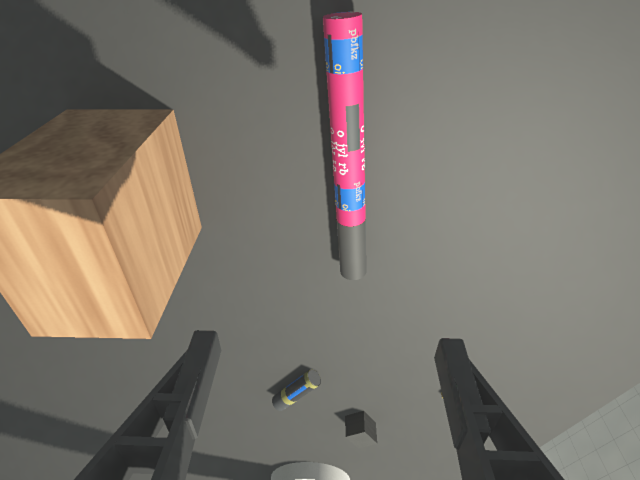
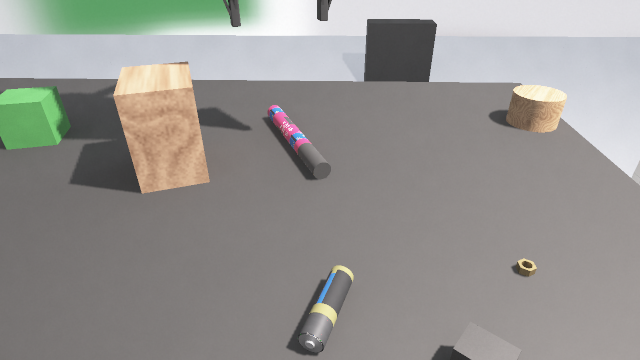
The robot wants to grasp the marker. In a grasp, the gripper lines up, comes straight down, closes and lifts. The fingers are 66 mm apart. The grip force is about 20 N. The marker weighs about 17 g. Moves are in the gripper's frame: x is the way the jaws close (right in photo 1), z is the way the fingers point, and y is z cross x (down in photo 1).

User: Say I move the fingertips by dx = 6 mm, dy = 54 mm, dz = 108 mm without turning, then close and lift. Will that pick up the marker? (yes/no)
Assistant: yes

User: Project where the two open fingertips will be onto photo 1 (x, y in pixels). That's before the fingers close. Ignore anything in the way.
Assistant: (284, 253) and (394, 256)

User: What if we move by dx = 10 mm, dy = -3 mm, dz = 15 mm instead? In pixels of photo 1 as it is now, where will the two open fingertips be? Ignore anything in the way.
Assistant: (258, 299) and (459, 305)

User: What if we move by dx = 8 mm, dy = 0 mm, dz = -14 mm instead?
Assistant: (235, 383) and (474, 391)

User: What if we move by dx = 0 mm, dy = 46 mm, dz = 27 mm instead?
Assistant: (250, 357) and (404, 363)

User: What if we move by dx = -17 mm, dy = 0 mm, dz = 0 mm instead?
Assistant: (165, 339) and (380, 346)

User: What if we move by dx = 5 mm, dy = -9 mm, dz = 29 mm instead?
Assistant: (247, 259) and (438, 264)

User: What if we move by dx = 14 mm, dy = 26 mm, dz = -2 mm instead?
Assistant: (271, 393) and (466, 400)

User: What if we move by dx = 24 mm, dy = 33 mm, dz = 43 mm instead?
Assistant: (308, 311) and (459, 316)
